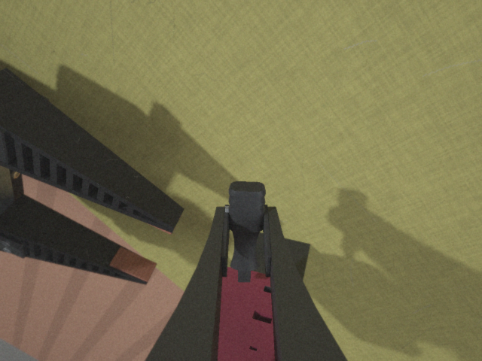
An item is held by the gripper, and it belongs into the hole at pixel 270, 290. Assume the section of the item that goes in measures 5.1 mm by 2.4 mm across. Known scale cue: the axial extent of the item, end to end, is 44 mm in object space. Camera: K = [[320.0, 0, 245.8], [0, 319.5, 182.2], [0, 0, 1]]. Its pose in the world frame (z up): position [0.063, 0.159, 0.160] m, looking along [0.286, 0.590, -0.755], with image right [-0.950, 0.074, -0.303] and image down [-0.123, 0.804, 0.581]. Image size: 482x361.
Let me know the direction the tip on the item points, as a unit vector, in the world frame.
[0.05, 0.98, 0.19]
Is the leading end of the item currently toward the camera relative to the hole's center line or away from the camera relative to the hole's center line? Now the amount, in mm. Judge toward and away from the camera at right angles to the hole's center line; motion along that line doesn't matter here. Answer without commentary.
0.8 mm away
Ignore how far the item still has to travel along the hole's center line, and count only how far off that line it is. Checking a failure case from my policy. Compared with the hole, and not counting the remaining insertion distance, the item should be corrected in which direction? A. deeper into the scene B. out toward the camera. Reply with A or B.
B
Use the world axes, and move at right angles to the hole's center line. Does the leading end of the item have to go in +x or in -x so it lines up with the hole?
-x
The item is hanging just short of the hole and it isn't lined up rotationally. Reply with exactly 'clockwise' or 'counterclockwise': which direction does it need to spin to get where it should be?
clockwise
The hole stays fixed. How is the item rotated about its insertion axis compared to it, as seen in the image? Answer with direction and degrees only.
counterclockwise 18 degrees
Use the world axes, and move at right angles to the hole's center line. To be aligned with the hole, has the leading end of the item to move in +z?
no
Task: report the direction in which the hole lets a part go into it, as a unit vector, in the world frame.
[0.08, 1.00, 0.00]
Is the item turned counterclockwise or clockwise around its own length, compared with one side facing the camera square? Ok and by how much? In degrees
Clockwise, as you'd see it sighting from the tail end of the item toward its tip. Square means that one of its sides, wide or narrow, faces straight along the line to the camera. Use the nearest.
1° counterclockwise
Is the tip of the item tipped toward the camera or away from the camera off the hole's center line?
toward
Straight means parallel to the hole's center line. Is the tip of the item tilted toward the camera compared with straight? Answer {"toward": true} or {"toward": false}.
{"toward": true}
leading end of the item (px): [244, 280]
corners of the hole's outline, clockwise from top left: [265, 285], [277, 289], [276, 294], [263, 291]
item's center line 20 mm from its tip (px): [245, 241]
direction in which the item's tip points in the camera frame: [-0.03, 0.89, 0.45]
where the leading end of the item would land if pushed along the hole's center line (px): [244, 287]
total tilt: 11°
